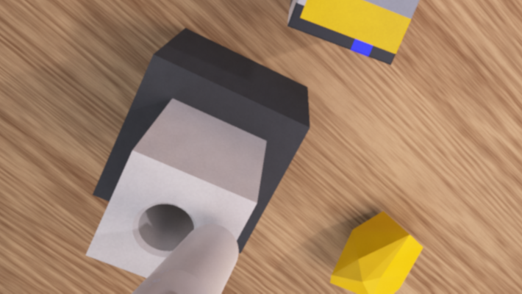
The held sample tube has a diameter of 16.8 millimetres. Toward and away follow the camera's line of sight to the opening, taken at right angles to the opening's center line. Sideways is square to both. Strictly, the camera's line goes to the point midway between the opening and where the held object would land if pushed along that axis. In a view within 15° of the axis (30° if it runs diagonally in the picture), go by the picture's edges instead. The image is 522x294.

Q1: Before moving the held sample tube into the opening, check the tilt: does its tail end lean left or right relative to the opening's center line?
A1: left
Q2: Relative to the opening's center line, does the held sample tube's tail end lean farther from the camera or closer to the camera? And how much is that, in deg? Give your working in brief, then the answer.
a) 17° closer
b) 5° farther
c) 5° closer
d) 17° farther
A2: If it were straight, the held sample tube would be seen about 37° from end-on
It's seen about 20° from end-on
Its tail end leans 37 - 20 = 17° closer to the camera, so its tip points farther from the camera
=> a
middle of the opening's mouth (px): (165, 230)
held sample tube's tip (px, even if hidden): (211, 250)
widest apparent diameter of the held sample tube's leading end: 50 px
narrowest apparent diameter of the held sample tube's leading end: 49 px
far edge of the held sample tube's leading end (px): (201, 273)
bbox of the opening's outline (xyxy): [136, 206, 193, 253]
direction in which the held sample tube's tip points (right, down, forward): [-0.03, 0.01, 1.00]
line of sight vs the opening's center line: 36°
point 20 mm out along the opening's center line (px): (146, 272)
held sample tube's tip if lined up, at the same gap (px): (158, 244)
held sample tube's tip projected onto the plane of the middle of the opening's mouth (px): (215, 236)
